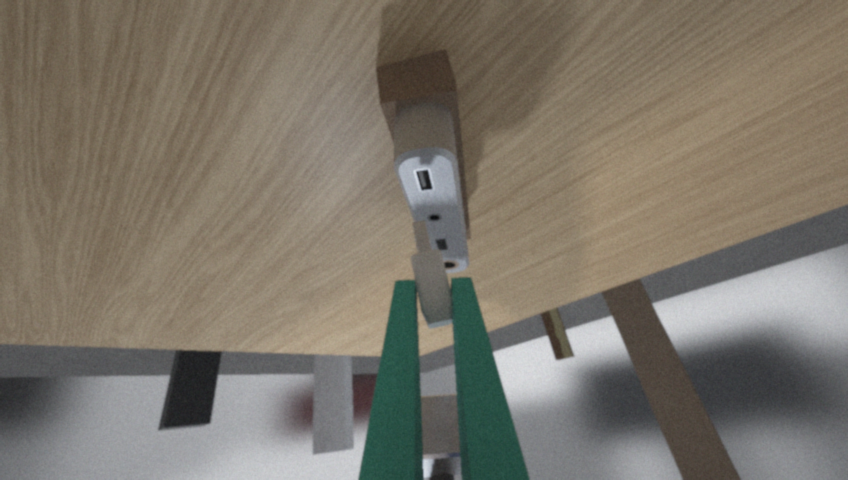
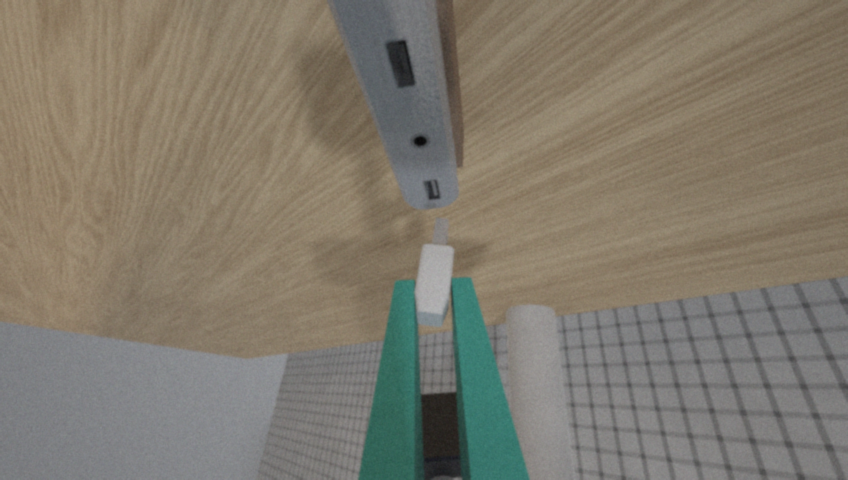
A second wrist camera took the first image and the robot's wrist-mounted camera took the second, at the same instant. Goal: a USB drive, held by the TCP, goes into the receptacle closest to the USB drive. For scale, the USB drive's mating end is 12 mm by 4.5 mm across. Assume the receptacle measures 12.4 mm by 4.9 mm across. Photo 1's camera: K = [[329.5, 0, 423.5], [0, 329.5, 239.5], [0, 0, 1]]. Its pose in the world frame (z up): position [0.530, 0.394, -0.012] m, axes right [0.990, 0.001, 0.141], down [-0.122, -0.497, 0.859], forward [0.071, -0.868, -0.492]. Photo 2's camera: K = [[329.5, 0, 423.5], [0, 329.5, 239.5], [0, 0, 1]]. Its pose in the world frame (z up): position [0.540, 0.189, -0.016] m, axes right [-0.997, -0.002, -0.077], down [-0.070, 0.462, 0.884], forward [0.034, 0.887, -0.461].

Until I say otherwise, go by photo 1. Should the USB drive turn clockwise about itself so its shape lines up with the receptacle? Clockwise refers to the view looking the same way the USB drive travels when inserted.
No

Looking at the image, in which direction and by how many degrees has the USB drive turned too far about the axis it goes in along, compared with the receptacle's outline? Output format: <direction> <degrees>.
clockwise 7

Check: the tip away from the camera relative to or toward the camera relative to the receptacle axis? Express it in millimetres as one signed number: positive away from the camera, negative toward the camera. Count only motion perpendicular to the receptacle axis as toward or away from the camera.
3

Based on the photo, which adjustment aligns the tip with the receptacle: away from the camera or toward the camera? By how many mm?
Toward, 3 mm

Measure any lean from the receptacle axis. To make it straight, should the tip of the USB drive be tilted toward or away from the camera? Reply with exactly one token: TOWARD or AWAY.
AWAY

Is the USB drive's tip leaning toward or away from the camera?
It's leaning toward the camera.
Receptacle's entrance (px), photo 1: x=424, y=180
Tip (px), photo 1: x=419, y=228
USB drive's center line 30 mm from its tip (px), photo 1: x=437, y=309
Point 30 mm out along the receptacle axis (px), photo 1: x=427, y=250
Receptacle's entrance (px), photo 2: x=432, y=190
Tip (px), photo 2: x=442, y=228
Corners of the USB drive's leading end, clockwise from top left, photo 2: x=435, y=217, x=448, y=218, x=447, y=238, x=436, y=236
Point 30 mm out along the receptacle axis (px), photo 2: x=436, y=258
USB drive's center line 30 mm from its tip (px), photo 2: x=431, y=304
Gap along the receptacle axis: 19 mm
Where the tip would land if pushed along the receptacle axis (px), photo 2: x=439, y=185
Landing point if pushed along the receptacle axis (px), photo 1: x=417, y=185
